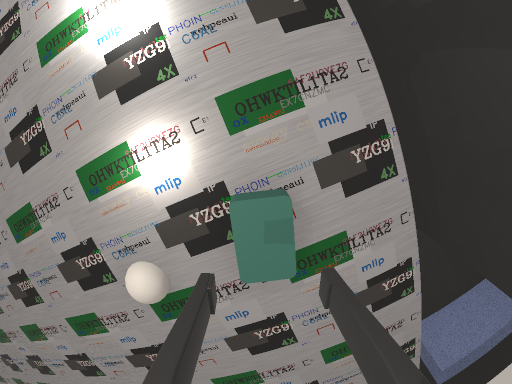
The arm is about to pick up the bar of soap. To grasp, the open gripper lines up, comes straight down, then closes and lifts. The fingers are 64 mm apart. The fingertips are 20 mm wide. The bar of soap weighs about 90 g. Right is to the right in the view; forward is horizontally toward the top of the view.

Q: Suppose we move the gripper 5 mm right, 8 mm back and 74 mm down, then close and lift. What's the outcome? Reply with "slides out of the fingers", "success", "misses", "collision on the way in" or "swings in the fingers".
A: misses

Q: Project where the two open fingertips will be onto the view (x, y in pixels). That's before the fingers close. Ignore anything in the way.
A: (231, 245) and (303, 242)

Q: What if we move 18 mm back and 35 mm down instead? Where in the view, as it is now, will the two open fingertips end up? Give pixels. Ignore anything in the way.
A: (222, 279) and (306, 276)

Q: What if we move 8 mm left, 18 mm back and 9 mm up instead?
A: (203, 317) and (306, 314)
